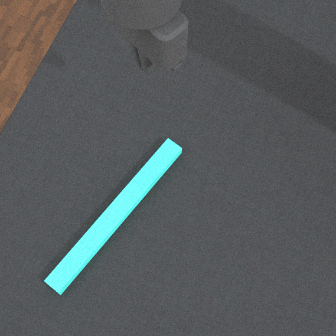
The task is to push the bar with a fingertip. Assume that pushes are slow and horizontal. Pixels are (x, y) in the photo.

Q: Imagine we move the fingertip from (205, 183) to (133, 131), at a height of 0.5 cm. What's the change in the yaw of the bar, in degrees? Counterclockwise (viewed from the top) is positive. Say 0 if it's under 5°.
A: 28
